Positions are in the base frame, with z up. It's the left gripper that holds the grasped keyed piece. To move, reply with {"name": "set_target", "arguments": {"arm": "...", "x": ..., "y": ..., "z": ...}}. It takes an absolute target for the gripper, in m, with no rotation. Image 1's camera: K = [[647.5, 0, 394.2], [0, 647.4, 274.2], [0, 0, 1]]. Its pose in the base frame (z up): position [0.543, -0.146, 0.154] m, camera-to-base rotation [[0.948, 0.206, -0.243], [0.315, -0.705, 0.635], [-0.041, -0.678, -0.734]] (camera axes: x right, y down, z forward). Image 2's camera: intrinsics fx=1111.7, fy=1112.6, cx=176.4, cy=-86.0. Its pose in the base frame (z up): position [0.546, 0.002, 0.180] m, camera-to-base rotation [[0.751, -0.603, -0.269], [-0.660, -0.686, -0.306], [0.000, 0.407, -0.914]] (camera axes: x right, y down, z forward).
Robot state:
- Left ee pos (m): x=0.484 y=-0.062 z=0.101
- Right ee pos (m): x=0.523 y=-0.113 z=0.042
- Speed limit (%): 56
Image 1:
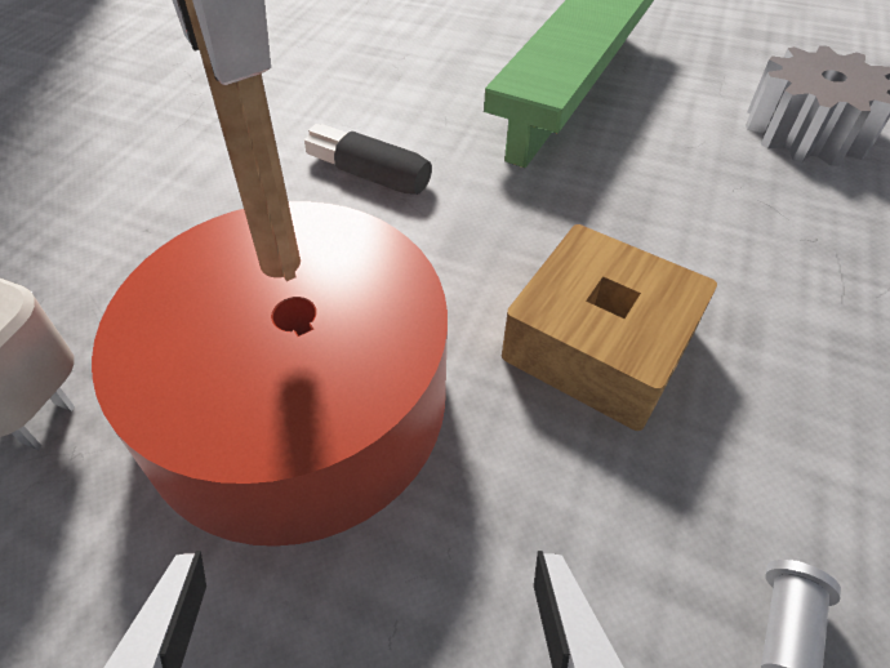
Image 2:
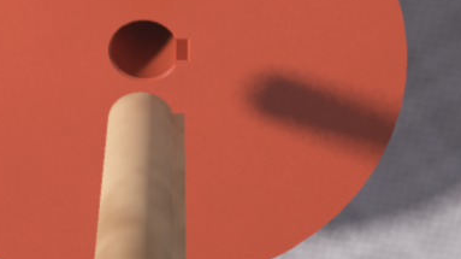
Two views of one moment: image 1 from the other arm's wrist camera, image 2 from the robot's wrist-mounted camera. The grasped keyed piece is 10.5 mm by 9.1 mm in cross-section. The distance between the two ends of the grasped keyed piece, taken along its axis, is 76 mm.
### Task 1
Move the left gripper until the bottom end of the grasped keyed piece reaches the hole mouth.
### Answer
{"name": "set_target", "arguments": {"arm": "left", "x": 0.484, "y": -0.062, "z": 0.083}}
